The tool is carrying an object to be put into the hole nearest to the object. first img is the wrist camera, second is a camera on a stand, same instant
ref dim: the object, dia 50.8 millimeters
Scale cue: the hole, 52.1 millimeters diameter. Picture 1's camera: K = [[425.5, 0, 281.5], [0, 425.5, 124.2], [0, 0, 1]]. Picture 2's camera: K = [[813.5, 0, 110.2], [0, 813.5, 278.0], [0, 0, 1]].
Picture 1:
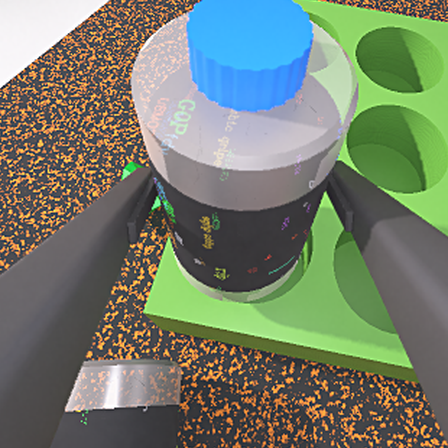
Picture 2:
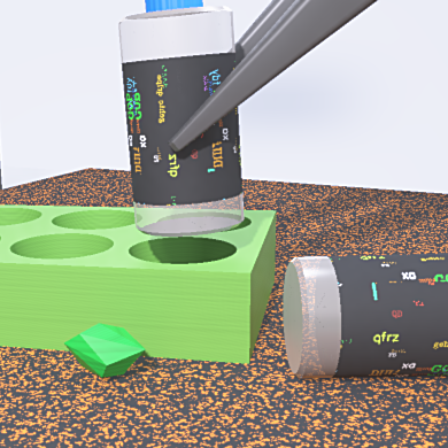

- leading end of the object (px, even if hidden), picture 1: (238, 237)
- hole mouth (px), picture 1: (252, 239)
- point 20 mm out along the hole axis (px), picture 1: (253, 222)
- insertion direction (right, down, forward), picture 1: [-0.06, 0.56, 0.83]
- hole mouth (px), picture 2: (182, 249)
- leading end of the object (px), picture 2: (189, 226)
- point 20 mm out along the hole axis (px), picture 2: (181, 208)
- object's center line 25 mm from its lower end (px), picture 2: (185, 173)
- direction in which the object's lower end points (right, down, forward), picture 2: [0.09, 0.97, 0.24]
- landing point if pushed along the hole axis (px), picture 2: (189, 252)
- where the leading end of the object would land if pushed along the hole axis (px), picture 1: (239, 247)
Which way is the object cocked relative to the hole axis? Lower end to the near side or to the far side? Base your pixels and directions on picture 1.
near side
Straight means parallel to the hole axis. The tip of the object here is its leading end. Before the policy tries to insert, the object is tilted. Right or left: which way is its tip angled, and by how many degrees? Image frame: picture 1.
Left, 2 degrees
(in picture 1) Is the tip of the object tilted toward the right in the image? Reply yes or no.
no
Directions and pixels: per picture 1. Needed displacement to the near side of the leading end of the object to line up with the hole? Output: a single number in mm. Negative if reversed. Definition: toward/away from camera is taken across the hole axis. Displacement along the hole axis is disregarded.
-3.3
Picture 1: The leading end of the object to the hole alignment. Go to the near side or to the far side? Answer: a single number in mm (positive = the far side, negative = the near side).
3.3
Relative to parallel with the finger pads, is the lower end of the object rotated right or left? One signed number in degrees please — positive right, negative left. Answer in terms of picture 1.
-2
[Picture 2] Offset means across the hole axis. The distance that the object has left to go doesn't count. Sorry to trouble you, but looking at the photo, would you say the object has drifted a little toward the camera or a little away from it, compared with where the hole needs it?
toward
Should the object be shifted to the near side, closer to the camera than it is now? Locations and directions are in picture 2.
No
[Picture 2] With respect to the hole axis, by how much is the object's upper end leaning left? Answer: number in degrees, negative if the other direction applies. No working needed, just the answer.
3
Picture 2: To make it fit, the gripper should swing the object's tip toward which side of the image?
Left
